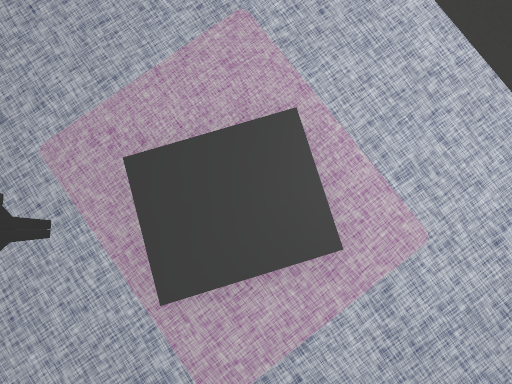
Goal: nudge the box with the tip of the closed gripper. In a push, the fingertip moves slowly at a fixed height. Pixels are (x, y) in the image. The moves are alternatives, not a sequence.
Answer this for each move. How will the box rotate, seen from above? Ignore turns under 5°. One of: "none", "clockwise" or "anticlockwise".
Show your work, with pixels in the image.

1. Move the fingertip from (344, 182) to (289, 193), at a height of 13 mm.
Center of mass: (232, 203)
Looking along the push, its line passes 2 mm left of the center of mass.
That leaves almost no lever to turn it.
Answer: none

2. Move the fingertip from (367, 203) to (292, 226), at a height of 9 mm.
Center of mass: (232, 203)
Looking along the push, its line passes 42 mm left of the center of mass.
Pushing on the left turns it clockwise.
Answer: clockwise
